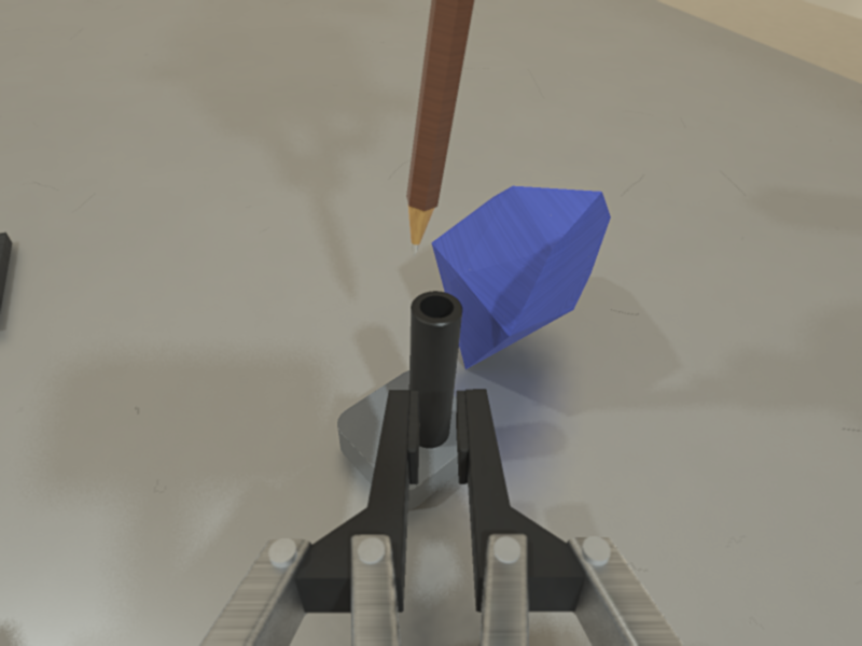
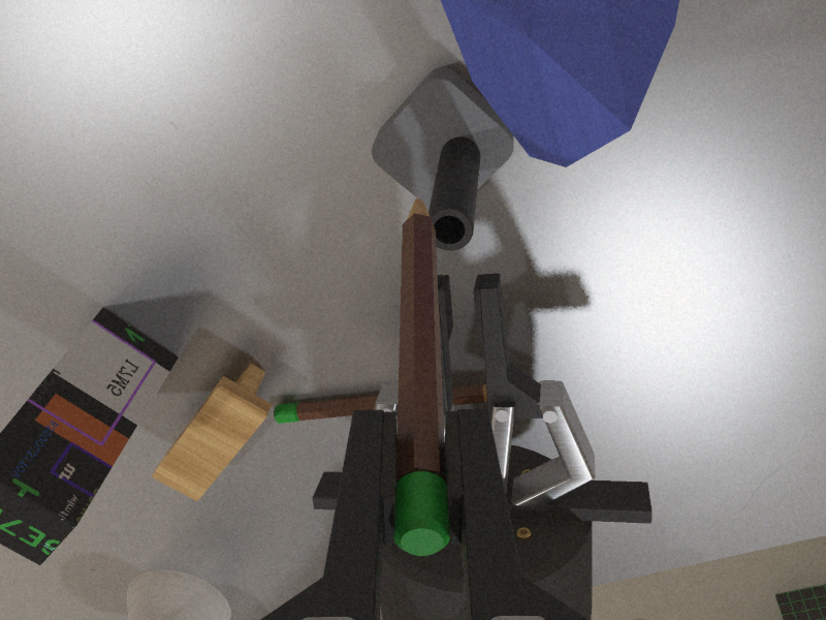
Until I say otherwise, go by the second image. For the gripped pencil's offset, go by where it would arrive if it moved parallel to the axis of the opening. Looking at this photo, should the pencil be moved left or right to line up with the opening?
It should be moved right.
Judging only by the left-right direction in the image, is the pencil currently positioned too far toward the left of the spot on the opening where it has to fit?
Yes
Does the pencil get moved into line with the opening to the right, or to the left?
right
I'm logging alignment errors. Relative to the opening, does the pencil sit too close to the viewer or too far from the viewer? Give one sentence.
It sits too close to the viewer.
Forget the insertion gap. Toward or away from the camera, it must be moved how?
Away from the camera
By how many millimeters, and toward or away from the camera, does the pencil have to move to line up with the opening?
11.6 mm away from the camera.
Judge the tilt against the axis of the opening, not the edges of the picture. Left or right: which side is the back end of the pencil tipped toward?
Right
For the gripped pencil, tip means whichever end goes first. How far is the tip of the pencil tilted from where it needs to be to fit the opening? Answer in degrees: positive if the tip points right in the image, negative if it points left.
-6°
